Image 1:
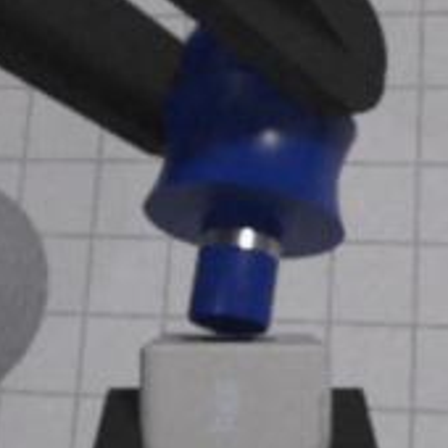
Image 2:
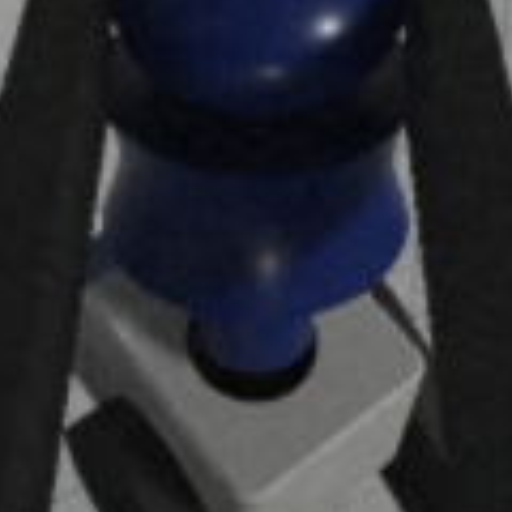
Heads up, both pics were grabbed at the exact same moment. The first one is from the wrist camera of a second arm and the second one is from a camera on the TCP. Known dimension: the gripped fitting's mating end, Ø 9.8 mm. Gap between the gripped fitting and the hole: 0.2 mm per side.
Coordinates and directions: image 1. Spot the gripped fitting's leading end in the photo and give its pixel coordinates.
(228, 325)
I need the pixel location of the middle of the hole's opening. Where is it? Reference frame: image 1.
(228, 339)
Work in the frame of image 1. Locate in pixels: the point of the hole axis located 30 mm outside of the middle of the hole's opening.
(228, 79)
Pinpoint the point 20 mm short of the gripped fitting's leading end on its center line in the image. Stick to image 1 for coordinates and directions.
(251, 167)
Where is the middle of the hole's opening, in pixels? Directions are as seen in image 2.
(252, 339)
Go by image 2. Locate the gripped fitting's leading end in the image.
(254, 330)
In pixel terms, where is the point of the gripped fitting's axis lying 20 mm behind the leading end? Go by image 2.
(256, 136)
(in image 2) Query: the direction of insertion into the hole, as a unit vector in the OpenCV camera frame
[-0.08, 0.69, 0.72]
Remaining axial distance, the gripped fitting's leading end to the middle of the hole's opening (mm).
1.7 mm
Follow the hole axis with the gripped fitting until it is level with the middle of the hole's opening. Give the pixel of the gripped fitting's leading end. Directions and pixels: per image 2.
(252, 340)
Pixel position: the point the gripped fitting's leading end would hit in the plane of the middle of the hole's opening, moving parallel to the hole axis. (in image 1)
(228, 339)
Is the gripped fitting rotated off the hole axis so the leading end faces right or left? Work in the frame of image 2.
Right
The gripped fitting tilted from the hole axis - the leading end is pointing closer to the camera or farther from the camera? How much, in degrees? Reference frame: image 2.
18 deg closer
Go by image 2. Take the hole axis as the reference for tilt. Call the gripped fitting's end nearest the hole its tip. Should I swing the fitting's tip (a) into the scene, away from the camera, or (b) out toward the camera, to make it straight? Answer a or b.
a
